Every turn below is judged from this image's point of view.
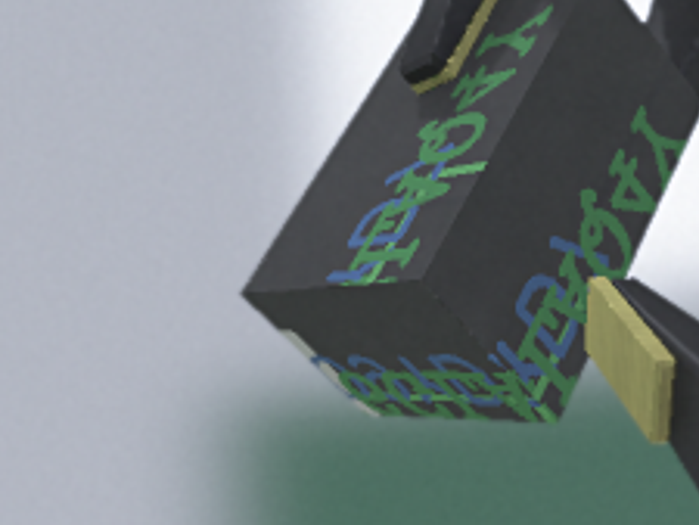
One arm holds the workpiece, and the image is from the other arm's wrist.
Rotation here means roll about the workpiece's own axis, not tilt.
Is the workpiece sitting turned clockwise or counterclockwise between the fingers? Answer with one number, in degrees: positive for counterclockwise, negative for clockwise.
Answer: -8
